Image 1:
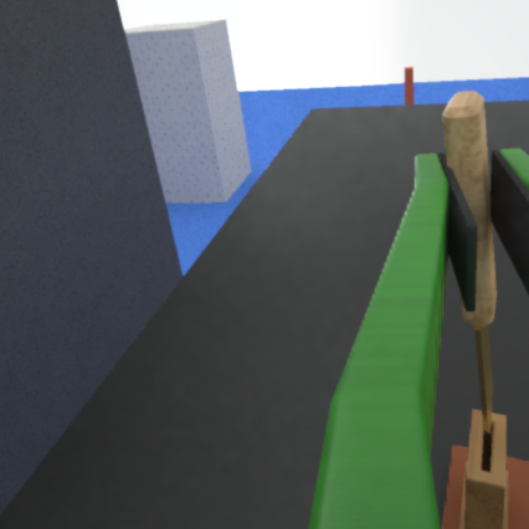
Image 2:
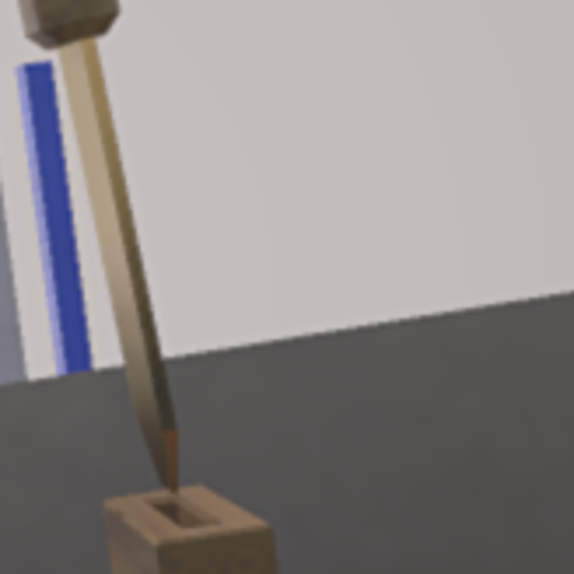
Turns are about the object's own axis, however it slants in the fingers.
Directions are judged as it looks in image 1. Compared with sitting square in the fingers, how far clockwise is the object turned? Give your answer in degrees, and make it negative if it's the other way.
18
